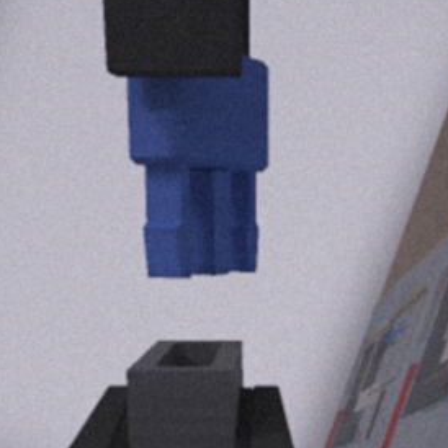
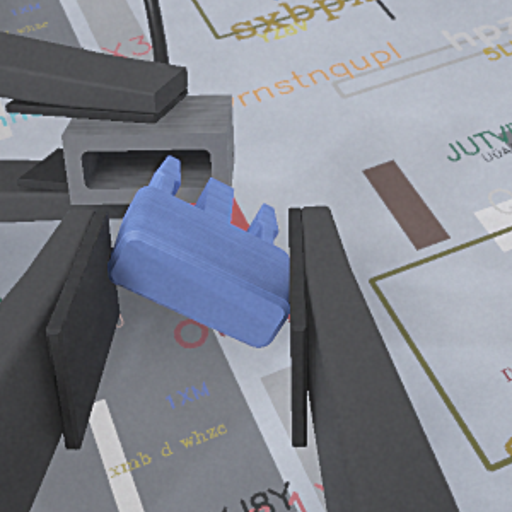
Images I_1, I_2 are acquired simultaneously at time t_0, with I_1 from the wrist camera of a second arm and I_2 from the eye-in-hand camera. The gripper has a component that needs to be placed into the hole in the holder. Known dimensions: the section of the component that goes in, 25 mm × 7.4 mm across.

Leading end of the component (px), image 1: (205, 274)
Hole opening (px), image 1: (191, 353)
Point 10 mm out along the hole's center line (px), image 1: (189, 289)
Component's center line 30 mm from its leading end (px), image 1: (202, 88)
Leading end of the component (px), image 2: (213, 197)
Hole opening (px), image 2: (147, 169)
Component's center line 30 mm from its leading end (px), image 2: (201, 276)
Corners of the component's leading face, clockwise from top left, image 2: (168, 154), (275, 208), (256, 238), (151, 187)
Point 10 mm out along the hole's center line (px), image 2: (140, 189)
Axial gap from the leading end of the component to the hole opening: 11 mm
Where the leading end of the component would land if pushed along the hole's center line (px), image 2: (217, 173)
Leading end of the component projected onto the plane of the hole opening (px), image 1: (206, 341)
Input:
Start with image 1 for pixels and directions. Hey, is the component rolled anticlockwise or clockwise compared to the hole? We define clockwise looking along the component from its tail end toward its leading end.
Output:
Clockwise
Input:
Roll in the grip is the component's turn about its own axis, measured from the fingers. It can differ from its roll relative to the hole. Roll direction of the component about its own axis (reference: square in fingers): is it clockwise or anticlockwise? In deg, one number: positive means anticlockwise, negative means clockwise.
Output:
-30
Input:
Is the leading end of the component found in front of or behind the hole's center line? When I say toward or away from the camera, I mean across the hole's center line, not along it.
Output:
Behind
